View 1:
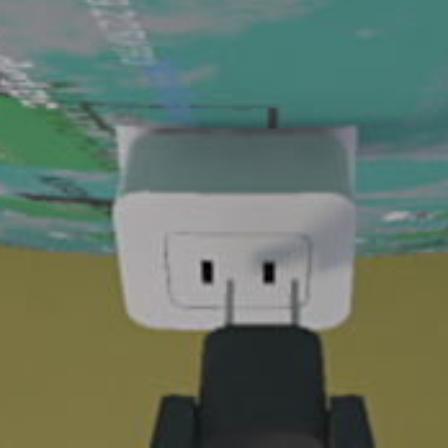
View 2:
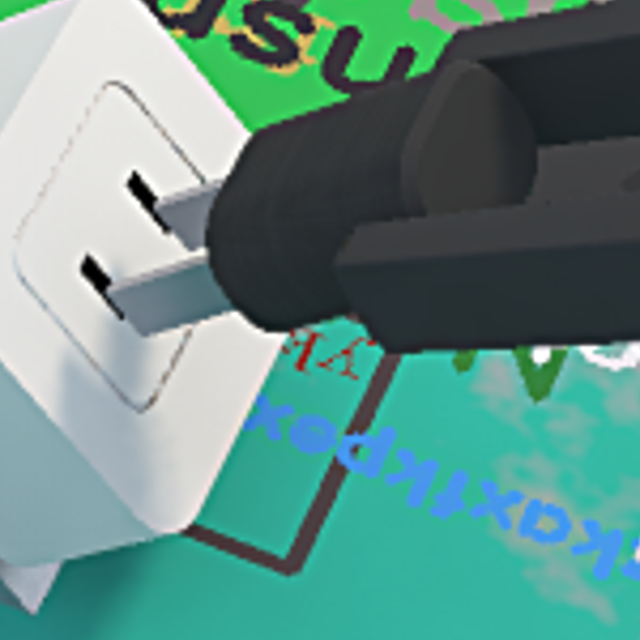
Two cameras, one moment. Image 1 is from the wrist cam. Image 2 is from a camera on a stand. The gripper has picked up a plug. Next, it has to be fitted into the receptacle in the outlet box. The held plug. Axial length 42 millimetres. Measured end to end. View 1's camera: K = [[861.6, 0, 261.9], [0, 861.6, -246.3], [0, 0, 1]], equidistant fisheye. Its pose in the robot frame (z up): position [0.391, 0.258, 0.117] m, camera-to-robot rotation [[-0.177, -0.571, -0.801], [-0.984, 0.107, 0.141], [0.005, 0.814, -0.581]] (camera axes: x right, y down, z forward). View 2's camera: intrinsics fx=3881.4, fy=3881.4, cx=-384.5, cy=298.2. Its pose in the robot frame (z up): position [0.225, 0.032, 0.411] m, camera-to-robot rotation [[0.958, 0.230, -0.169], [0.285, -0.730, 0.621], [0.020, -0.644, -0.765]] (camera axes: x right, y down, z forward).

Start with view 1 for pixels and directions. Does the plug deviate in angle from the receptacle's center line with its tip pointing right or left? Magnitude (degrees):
0 deg

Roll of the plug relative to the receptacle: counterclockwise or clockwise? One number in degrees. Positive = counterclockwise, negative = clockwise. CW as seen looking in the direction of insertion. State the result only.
0

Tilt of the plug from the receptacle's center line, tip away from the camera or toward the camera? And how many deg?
0 deg

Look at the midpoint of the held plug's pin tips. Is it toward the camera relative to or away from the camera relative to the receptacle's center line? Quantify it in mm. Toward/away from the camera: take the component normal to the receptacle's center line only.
toward, 0.5 mm
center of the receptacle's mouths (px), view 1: (238, 272)
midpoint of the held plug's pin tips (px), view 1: (262, 288)
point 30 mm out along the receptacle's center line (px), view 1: (234, 382)
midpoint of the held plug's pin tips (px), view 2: (147, 268)
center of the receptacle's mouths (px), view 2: (128, 244)
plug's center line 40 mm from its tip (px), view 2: (464, 169)
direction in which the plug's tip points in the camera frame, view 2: [-0.63, 0.22, 0.74]
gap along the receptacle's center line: 5.0 mm
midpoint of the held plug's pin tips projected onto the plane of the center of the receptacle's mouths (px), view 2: (111, 280)
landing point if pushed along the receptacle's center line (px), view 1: (262, 271)
